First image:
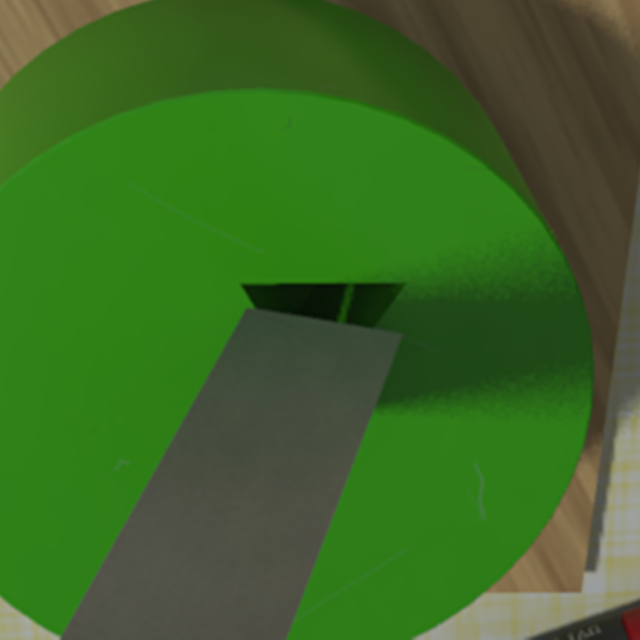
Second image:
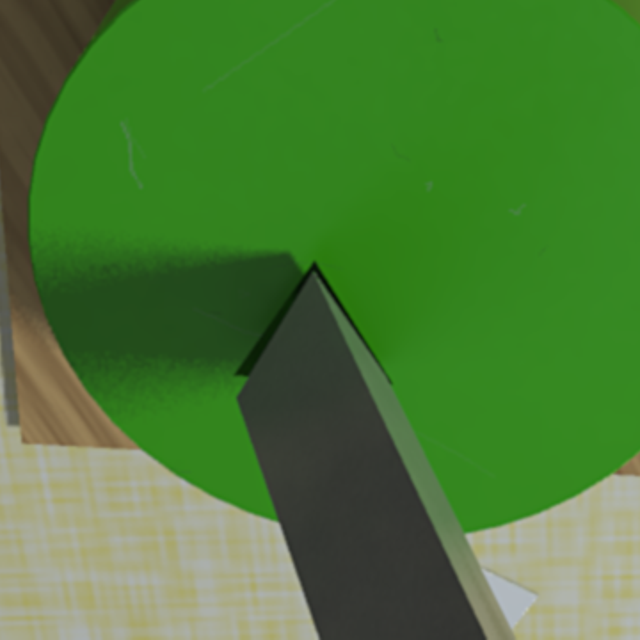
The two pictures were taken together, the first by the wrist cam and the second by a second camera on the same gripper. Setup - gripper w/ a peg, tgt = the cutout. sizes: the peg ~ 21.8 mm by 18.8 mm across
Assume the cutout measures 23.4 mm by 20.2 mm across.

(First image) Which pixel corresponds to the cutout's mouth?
(320, 325)

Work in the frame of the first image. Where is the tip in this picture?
(323, 355)

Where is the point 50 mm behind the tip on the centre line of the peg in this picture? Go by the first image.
(224, 573)

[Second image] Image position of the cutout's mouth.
(313, 341)

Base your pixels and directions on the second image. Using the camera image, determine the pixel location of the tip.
(310, 345)

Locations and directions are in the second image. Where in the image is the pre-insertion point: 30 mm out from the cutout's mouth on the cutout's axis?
(286, 467)

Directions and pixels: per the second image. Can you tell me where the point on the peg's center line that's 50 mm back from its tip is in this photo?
(408, 569)

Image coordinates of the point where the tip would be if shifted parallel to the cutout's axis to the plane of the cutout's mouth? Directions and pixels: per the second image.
(314, 327)

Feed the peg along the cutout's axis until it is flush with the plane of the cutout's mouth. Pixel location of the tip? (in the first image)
(319, 339)

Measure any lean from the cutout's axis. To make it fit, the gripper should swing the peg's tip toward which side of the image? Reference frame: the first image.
Left

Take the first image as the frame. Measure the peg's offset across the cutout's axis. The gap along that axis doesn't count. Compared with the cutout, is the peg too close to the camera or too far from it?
Too far

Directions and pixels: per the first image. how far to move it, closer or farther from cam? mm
closer, 2.1 mm

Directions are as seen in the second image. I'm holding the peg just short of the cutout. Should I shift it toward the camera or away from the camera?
I should shift it away from the camera.

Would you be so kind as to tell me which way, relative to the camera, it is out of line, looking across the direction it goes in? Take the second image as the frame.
Toward the camera

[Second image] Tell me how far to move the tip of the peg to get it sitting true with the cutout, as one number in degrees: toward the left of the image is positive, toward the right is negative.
-19°

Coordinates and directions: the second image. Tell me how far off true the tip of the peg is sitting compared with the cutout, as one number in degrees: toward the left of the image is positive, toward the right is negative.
19°
